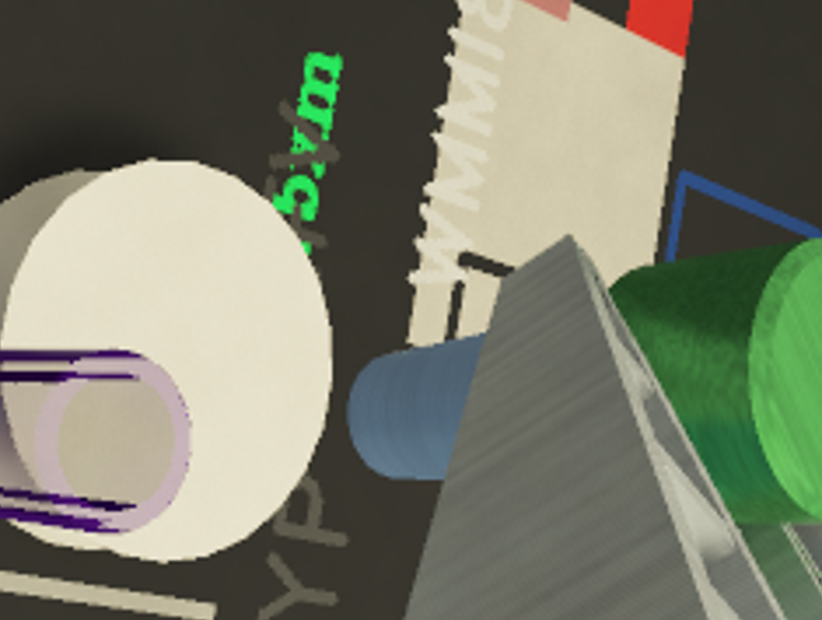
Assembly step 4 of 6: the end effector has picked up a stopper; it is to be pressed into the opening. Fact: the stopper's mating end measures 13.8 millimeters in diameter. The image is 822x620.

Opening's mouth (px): (117, 442)
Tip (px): (395, 415)
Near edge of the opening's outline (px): (57, 439)
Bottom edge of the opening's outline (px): (113, 511)
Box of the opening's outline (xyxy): [57, 373, 174, 511]
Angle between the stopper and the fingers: 51 deg
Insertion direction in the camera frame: [-0.61, -0.04, 0.79]
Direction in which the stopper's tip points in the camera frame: [-0.61, 0.05, 0.79]
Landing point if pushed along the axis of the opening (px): (137, 404)
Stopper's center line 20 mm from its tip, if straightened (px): (565, 423)
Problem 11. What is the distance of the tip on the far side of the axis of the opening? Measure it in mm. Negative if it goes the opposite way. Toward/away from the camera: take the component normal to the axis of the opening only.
2.2
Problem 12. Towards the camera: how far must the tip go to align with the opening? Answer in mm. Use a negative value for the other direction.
2.2
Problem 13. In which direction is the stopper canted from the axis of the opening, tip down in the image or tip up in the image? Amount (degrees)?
5 deg down
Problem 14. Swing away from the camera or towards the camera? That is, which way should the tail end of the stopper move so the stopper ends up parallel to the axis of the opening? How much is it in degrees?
1 deg away
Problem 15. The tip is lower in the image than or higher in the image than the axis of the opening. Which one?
Higher
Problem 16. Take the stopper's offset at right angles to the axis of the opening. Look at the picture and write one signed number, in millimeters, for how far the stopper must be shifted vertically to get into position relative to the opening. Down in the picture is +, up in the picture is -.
+4.1 mm
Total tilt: 5 deg
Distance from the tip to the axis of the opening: 4.7 mm
